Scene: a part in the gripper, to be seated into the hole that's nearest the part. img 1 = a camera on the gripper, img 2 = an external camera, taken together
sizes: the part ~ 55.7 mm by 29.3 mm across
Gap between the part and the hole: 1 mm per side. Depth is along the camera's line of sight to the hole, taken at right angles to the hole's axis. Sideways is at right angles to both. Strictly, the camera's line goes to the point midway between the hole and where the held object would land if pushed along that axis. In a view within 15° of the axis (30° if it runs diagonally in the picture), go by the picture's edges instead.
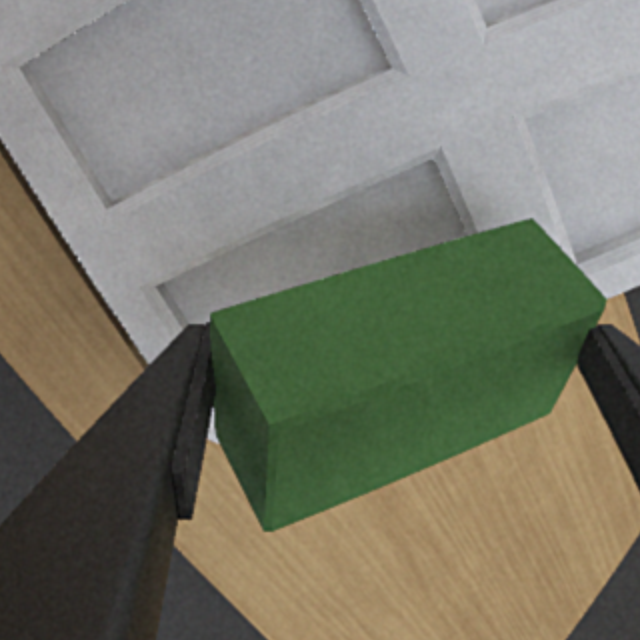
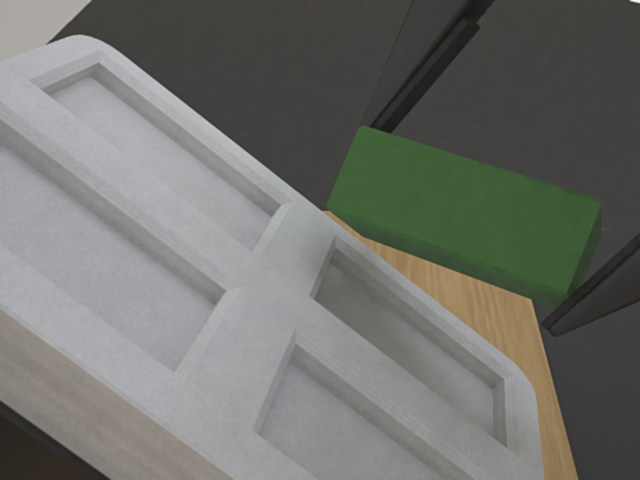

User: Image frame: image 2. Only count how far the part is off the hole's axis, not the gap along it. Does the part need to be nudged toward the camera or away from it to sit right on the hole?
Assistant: Away from it
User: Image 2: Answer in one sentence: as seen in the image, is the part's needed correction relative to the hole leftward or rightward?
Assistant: Its needed correction is rightward.
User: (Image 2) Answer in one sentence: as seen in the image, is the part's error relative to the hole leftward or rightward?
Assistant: Its error is leftward.
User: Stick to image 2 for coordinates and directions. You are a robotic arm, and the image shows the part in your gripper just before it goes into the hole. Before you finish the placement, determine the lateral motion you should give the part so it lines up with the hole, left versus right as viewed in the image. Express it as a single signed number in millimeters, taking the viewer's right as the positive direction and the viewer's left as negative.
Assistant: +8.1 mm
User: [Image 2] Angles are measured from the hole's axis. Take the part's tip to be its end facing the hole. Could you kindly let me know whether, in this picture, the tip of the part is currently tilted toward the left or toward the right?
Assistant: The tip is tilted toward the right.
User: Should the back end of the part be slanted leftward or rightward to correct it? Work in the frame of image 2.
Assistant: It should be slanted rightward.
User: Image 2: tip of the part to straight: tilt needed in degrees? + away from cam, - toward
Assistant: +26°
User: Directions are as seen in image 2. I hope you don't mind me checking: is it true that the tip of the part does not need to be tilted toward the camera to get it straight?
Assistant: Yes
